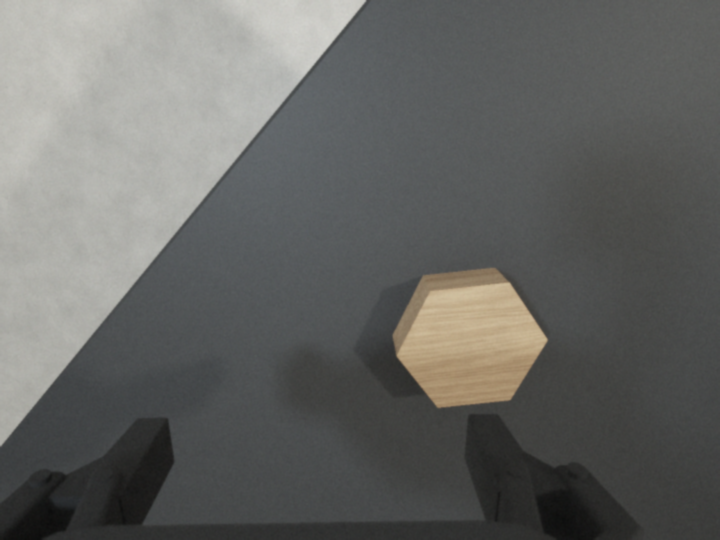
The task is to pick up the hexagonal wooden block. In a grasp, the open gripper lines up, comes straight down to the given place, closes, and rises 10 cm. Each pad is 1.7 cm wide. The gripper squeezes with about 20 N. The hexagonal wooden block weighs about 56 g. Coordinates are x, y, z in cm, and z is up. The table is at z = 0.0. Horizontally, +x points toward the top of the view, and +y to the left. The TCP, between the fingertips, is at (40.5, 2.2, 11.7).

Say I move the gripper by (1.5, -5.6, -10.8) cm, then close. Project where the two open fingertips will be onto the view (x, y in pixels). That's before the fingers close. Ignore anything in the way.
(352, 276) and (524, 275)

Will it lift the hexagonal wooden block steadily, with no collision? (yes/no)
no
